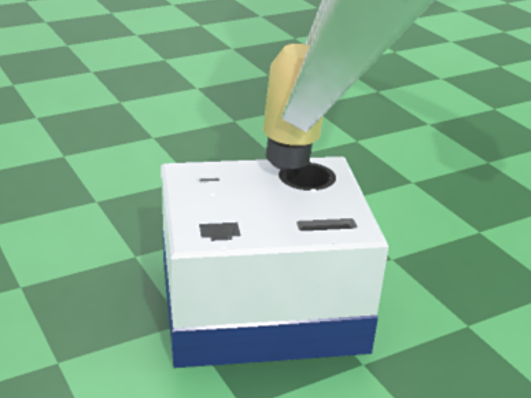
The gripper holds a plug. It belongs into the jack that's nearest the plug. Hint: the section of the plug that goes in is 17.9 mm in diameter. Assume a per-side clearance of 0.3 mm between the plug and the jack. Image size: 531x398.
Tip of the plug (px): (286, 163)
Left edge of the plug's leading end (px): (271, 161)
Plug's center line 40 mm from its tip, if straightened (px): (293, 68)
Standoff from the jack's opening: 4.7 mm
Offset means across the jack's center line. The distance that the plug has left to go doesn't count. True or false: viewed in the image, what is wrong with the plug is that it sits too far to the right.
False
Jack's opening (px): (307, 176)
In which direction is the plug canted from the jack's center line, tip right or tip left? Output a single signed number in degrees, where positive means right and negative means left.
-4
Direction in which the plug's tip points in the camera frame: [-0.10, 0.80, 0.59]
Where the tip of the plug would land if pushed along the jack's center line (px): (286, 173)
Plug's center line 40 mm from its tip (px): (300, 68)
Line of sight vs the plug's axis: 63°
